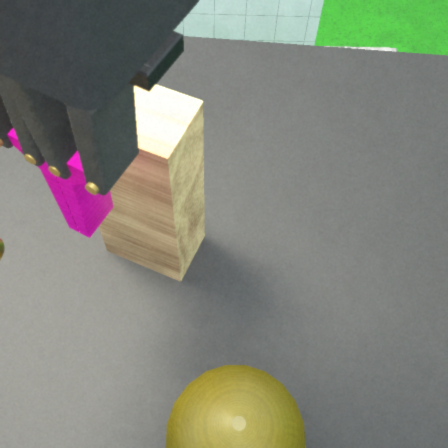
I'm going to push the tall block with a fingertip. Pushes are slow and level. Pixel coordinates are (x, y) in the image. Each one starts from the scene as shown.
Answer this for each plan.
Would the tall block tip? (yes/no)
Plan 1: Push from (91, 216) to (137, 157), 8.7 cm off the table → yes
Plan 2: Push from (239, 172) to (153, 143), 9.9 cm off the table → yes
